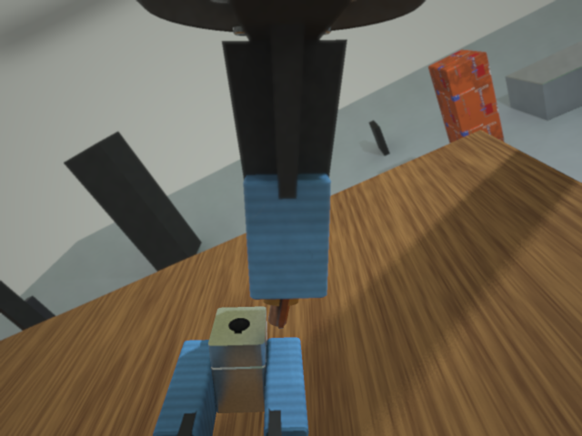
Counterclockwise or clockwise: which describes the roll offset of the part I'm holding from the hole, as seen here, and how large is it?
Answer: Counterclockwise, 17°.

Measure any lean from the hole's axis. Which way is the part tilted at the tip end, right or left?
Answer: Left

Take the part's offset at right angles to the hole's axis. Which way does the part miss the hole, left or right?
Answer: right

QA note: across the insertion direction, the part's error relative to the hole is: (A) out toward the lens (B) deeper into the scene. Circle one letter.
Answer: A

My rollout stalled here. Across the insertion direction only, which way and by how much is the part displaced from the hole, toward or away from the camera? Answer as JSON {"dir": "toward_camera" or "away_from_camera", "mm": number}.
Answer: {"dir": "toward_camera", "mm": 1.4}

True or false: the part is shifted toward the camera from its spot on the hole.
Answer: True
